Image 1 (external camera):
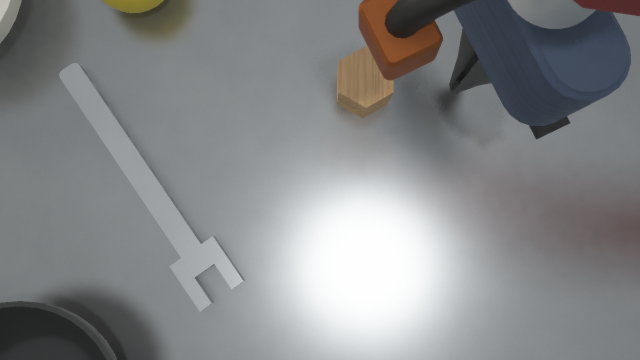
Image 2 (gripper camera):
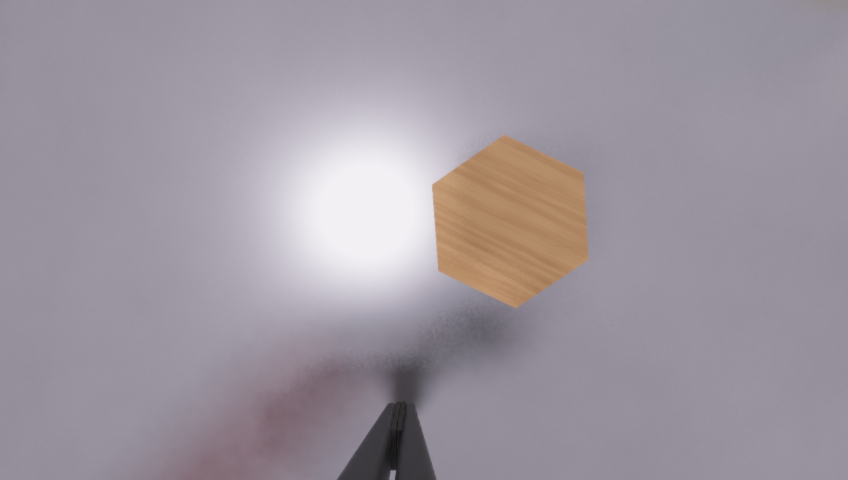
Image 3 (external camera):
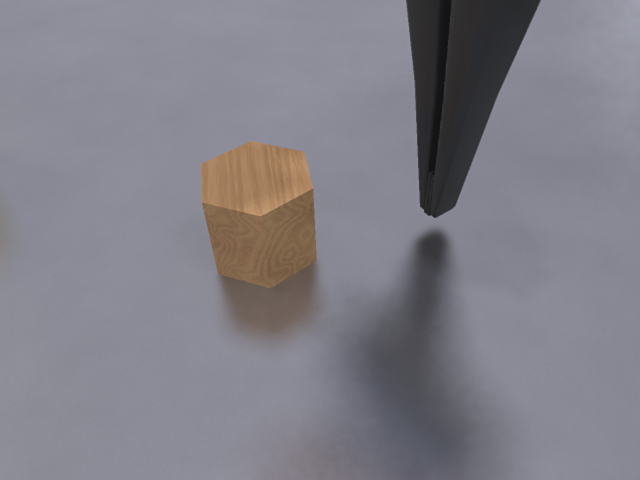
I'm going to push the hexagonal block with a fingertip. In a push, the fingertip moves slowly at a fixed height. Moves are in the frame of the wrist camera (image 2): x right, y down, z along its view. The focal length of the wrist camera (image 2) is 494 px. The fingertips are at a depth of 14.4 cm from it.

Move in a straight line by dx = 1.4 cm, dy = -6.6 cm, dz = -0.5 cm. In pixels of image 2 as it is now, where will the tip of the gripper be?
(451, 189)

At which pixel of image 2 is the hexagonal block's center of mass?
(500, 220)

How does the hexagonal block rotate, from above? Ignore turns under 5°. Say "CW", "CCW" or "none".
CW

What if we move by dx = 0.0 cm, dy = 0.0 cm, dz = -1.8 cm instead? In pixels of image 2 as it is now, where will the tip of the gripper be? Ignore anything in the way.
(398, 444)

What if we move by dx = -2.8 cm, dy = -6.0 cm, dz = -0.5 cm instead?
(300, 210)
